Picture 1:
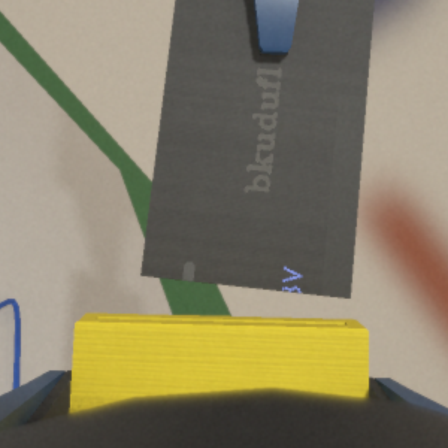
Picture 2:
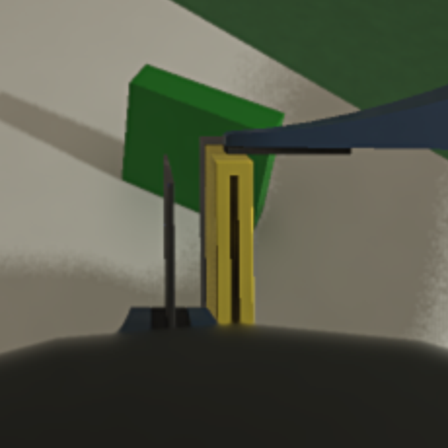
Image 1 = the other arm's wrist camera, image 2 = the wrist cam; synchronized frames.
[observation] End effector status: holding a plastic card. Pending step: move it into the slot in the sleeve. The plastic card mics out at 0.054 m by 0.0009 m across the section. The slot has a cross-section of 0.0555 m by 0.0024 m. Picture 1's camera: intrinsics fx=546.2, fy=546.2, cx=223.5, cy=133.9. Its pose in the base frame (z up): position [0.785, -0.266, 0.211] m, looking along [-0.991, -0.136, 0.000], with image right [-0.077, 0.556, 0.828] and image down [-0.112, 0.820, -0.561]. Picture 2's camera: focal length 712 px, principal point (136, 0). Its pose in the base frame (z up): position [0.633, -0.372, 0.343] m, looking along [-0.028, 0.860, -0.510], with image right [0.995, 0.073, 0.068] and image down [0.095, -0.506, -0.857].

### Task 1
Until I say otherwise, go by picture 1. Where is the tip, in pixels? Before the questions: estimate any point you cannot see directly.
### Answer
(245, 287)
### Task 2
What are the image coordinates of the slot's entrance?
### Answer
(222, 320)
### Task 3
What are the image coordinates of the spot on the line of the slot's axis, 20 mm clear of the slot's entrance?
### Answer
(224, 229)
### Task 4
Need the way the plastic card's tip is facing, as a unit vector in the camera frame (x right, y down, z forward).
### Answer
[-0.11, 0.99, -0.12]
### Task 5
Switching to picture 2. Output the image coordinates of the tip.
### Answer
(165, 264)
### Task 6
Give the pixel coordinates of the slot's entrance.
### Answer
(235, 284)
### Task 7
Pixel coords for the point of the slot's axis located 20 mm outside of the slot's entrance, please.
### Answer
(245, 311)
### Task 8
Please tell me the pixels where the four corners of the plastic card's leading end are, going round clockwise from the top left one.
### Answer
(163, 160), (167, 160), (168, 372), (164, 372)
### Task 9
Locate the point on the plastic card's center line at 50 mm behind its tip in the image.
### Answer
(168, 317)
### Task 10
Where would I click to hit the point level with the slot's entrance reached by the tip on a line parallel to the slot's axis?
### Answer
(165, 259)
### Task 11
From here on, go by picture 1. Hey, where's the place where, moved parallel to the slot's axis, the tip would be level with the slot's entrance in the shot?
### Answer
(245, 304)
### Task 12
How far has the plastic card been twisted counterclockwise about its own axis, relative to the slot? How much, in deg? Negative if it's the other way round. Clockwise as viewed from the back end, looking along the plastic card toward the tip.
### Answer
0
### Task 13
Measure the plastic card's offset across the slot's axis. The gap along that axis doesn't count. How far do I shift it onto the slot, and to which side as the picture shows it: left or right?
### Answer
5.4 mm to the left
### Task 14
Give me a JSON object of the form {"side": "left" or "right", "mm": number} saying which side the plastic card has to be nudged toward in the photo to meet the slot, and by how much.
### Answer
{"side": "left", "mm": 5.4}
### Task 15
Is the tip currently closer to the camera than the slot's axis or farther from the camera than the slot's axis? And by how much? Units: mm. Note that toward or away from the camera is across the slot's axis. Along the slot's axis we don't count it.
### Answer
Farther, 18.2 mm
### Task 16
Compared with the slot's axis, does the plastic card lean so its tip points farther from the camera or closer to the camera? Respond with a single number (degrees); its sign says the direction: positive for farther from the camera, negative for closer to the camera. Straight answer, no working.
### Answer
-1
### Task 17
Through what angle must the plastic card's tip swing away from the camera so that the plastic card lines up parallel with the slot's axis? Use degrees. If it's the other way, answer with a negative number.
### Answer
1
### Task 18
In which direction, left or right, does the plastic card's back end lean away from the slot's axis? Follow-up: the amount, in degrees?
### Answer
Right, 5°
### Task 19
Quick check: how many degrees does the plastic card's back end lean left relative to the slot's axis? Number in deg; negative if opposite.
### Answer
-5
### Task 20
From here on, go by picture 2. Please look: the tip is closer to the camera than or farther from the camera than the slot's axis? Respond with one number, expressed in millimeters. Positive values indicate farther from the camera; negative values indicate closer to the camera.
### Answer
-10.2
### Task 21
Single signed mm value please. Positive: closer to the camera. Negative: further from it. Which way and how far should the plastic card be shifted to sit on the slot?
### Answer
-10.2
